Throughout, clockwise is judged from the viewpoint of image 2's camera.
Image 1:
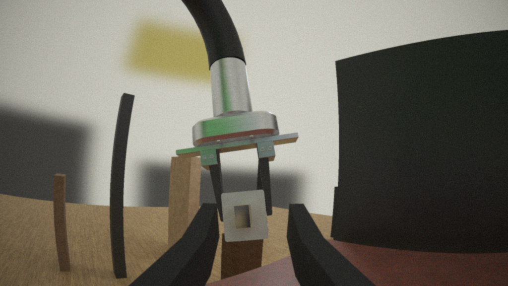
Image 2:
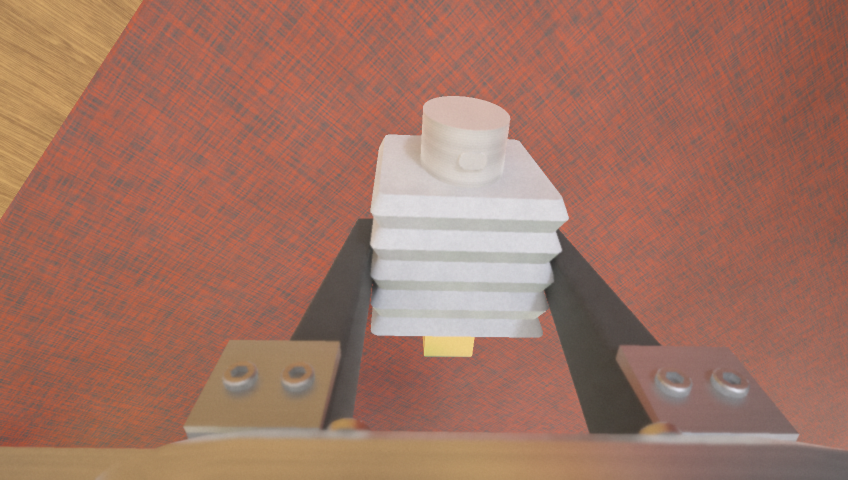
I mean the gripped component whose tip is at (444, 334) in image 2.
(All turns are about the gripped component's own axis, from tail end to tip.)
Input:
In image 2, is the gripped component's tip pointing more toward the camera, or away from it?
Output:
away

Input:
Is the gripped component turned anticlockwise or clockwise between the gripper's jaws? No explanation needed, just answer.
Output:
anticlockwise
